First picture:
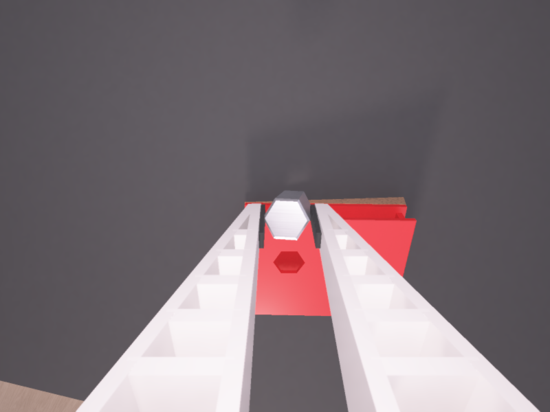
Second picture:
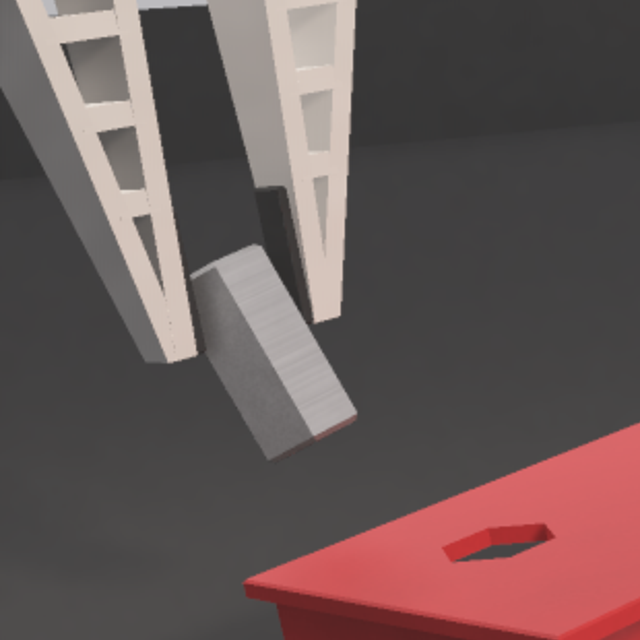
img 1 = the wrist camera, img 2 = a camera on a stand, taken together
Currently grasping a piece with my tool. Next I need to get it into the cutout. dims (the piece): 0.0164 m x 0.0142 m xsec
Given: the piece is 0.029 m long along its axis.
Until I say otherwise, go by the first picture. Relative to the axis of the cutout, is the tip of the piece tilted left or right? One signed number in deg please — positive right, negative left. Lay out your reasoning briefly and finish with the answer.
Tip at (293, 207)
20 mm back along its center line: (288, 215)
If it were straight, that would be at (294, 232)
The difference has a component of 5.7 px left
At about 2.69 px/mm, that's 5.7 / 2.69 = 2.1 mm
Its back end leans asin(2.1 / 20) = 6° that way, so its tip points right
Answer: 6
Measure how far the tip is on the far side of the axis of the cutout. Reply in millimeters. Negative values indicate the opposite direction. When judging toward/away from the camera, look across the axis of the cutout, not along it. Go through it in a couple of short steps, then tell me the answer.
The first picture: tip at (293, 207), cutout at (289, 262)
The second picture: tip at (315, 442), cutout at (498, 542)
Let g be the gap along the axis, d the offset away from the first picture's camera, and s the offset to the right in the first picture
s ≈ 2.9 mm
In the first picture it looks -23.5 mm out along the axis: 0.63 g + 0.78 d - 0.01 s = -23.5
In the second picture it looks 19.6 mm out along the axis: 0.96 g - 0.21 d + 0.18 s = 19.6
Solving: g = 11.3 mm, d = -39.2 mm
Answer: -39.2
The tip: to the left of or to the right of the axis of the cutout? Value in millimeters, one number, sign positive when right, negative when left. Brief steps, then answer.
Tip at (293, 207), cutout at (289, 262)
Gap along the axis ≈ 11.2 mm
Pushed straight in, it lands at (293, 195)
Its miss has a component of 5.9 px right
Scale that way ≈ 2.05 px/mm
Offset = 5.9 / 2.05 = 2.9 mm
Answer: 2.9
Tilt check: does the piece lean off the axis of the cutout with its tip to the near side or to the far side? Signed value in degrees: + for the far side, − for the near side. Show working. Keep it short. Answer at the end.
Tip at (293, 207)
20 mm back along its center line: (288, 215)
If it were straight, that would be at (294, 232)
The difference has a component of 16.0 px to the near side
At about 2.28 px/mm, that's 16.0 / 2.28 = 7.0 mm
Its back end leans asin(7.0 / 20) = 20° that way, so its tip points to the far side
Answer: 20
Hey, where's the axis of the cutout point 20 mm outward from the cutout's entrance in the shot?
(289, 289)
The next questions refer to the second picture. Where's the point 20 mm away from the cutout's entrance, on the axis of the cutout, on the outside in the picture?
(470, 402)
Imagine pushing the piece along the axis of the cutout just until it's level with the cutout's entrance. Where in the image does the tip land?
(331, 514)
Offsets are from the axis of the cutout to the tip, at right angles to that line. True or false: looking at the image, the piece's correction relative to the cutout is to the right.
True
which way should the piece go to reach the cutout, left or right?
right
